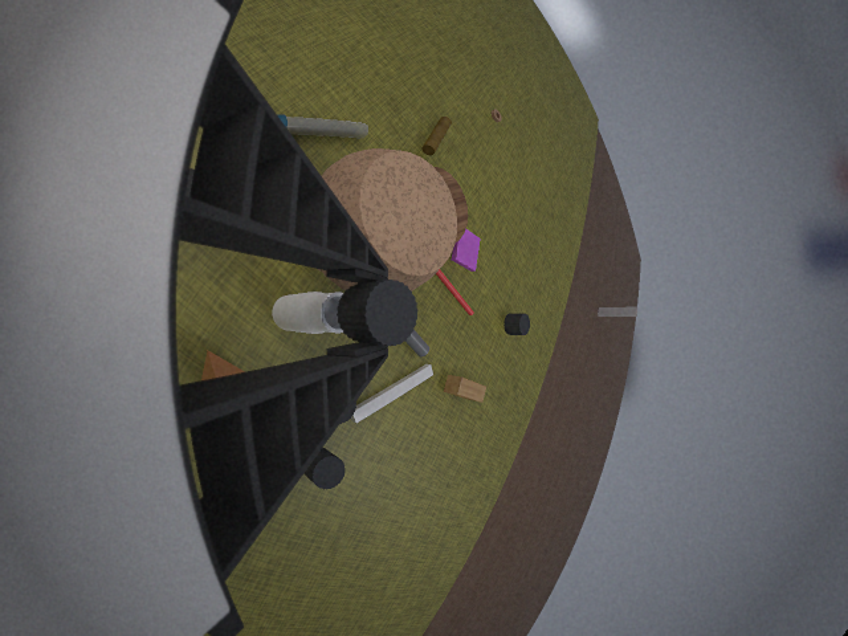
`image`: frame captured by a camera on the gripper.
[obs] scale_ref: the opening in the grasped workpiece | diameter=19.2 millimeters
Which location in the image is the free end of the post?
(339, 312)
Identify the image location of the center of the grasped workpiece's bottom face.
(362, 312)
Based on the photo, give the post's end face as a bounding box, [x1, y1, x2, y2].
[320, 292, 356, 333]
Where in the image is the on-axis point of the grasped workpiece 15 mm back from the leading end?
(385, 312)
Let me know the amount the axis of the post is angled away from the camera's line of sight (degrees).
29°
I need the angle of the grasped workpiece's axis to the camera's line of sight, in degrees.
33°
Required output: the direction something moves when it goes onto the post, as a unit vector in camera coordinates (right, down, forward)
[-0.67, 0.00, 0.74]
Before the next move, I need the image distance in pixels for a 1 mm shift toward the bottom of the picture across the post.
2.3
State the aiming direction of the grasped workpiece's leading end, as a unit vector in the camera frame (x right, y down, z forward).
[-0.67, 0.00, 0.75]
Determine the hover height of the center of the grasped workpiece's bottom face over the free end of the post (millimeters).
18.4 mm
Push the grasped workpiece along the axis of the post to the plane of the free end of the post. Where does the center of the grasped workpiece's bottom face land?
(339, 312)
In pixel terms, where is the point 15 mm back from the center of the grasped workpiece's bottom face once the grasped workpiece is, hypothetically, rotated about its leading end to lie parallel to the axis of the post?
(385, 312)
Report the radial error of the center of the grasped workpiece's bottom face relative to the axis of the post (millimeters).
0.3 mm
